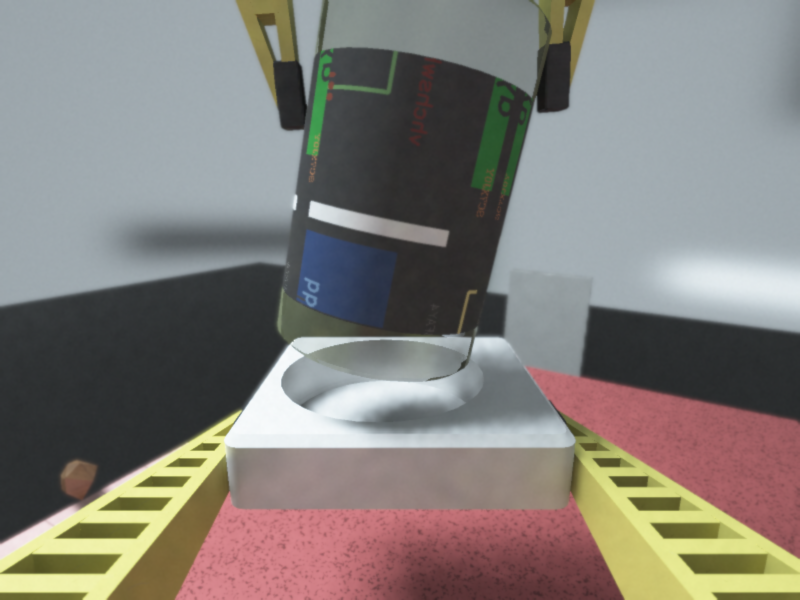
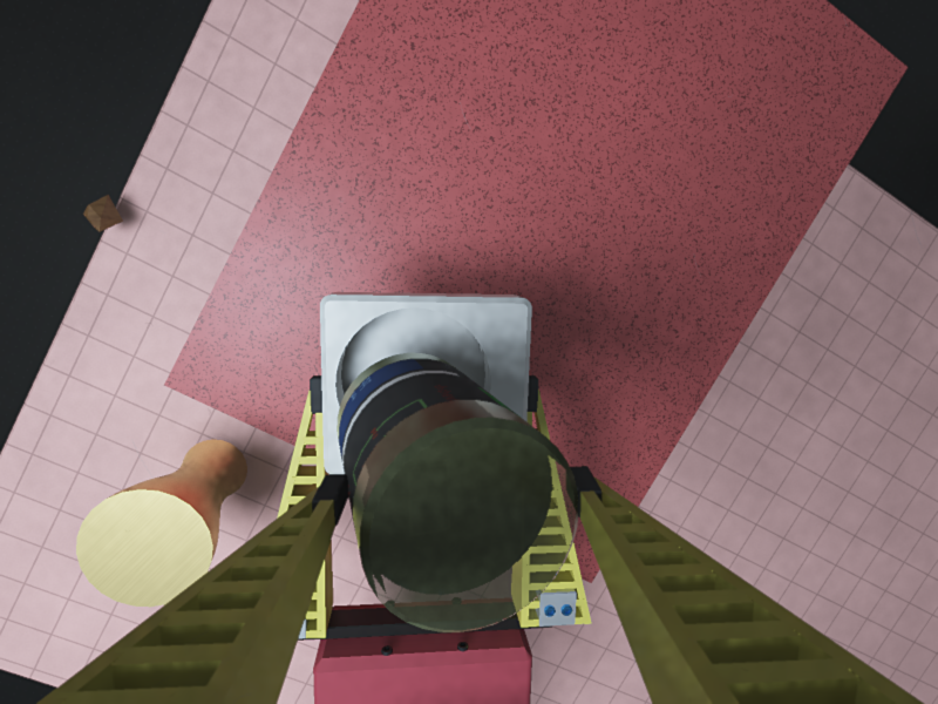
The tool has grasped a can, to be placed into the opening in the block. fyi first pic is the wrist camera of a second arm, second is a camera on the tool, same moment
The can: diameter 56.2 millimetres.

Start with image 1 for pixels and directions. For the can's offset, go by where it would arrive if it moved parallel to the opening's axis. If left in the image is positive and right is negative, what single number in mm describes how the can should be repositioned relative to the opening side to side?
-3 mm

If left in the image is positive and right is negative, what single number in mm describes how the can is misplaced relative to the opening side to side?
+3 mm

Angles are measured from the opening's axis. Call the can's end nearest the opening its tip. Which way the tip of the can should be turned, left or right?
It should be turned to the right.

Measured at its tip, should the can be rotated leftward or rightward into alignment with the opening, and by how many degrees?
Rightward, 11°

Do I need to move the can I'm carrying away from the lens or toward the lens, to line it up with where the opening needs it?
I need to move it away from the lens.
